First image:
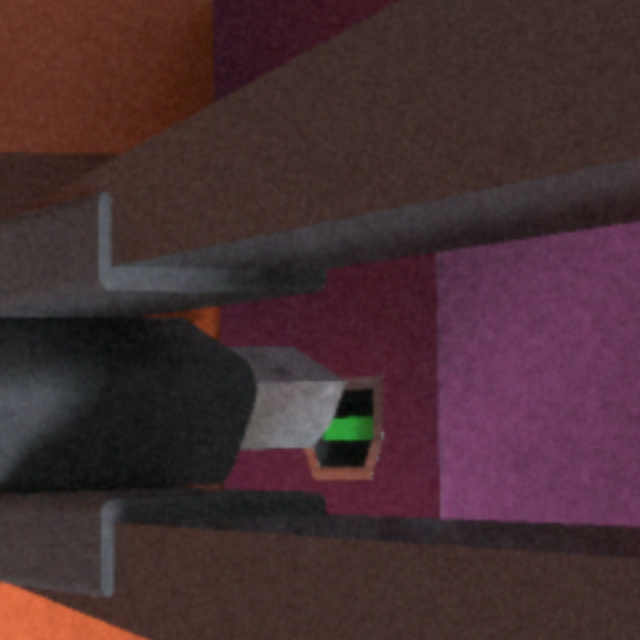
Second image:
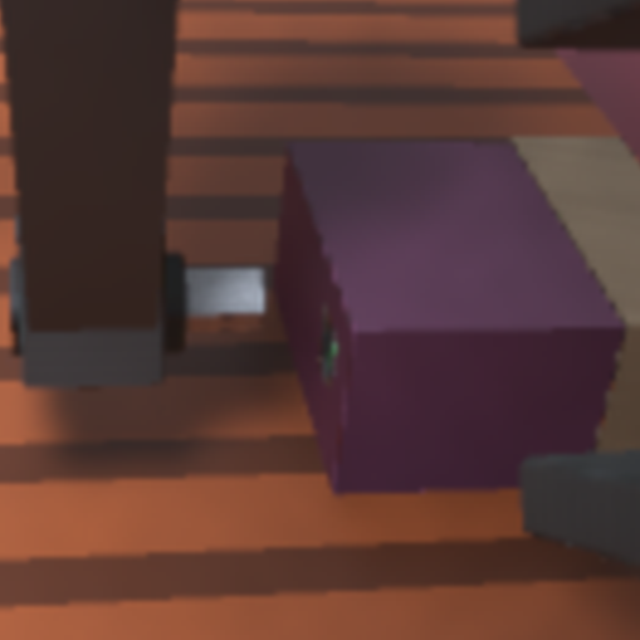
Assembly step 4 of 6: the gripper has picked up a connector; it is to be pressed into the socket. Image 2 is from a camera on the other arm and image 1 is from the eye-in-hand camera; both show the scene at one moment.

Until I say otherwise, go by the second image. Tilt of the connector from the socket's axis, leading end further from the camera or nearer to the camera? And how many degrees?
2° nearer
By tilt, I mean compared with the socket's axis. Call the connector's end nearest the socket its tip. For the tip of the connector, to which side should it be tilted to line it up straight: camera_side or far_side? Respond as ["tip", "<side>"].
["tip", "far_side"]
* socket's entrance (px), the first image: (341, 429)
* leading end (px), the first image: (308, 399)
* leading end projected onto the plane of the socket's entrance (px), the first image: (397, 395)
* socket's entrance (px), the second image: (327, 350)
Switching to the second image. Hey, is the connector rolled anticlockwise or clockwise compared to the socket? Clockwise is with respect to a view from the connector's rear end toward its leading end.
clockwise
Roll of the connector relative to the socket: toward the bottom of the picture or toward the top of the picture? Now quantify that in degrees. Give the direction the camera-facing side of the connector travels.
27° down
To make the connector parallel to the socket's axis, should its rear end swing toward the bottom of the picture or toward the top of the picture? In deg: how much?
1° up
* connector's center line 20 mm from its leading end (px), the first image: (125, 402)
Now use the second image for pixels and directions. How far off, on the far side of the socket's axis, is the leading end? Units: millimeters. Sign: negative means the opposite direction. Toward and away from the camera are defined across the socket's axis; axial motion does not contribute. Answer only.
-1
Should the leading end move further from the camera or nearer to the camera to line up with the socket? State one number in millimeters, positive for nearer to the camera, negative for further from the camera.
-1
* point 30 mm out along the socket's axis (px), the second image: (136, 353)
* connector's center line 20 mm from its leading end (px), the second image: (131, 304)
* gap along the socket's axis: 11 mm
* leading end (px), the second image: (261, 301)
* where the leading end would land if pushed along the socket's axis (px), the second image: (329, 300)
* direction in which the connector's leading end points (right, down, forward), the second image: [0.99, -0.03, 0.12]
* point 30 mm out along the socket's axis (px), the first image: (89, 441)
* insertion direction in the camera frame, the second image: [0.99, -0.02, 0.16]
